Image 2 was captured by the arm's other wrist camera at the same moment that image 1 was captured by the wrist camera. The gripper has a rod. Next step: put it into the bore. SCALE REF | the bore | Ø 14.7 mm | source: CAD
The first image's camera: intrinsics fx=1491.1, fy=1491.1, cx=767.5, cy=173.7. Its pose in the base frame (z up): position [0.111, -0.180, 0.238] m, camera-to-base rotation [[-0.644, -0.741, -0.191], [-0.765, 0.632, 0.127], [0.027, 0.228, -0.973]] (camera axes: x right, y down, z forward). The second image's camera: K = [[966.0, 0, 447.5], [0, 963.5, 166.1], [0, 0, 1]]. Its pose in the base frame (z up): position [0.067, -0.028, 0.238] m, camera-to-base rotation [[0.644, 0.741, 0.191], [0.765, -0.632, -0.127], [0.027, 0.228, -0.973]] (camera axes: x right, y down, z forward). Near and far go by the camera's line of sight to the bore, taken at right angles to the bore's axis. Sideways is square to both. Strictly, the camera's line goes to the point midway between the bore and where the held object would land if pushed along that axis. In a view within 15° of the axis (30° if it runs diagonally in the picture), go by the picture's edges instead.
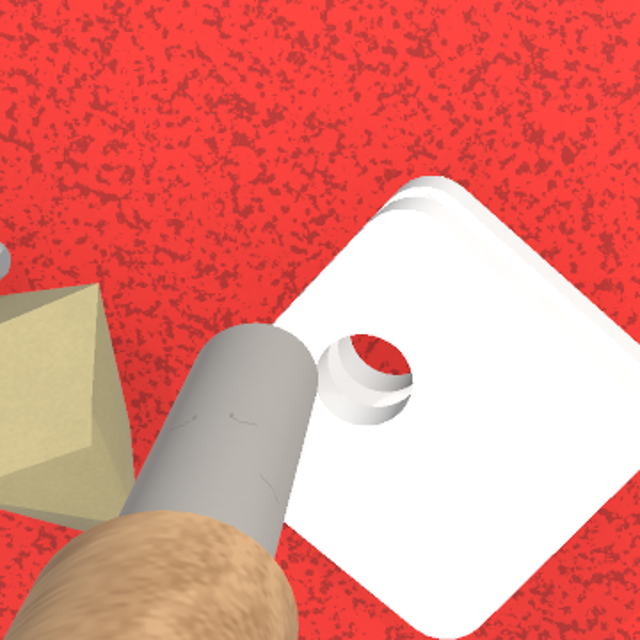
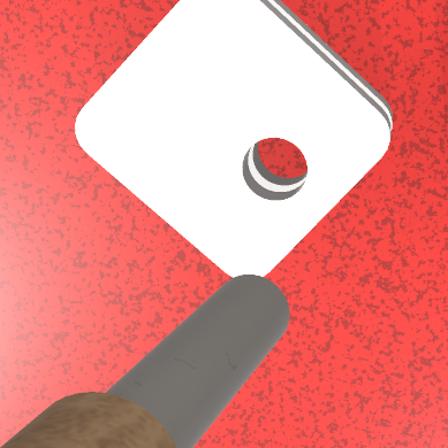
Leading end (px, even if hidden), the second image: (253, 309)
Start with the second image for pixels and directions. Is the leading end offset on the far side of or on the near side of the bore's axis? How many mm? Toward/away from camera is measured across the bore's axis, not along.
Far side, 13.9 mm
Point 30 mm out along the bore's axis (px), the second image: (252, 204)
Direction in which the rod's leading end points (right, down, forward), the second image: [0.14, -0.21, 0.97]
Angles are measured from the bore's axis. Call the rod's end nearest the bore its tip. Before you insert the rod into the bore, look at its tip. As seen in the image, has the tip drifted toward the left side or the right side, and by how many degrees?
The right side, 8.7 degrees
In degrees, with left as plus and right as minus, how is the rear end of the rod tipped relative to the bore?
+8.7°
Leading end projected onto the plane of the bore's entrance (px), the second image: (285, 240)
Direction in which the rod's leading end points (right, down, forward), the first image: [-0.19, -0.23, 0.95]
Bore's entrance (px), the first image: (363, 380)
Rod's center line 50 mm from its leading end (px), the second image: (130, 441)
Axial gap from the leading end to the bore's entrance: 42.8 mm
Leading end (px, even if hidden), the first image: (256, 378)
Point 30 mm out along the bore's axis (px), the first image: (309, 463)
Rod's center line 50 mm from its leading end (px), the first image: (179, 586)
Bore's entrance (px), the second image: (274, 169)
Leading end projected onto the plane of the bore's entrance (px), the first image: (345, 273)
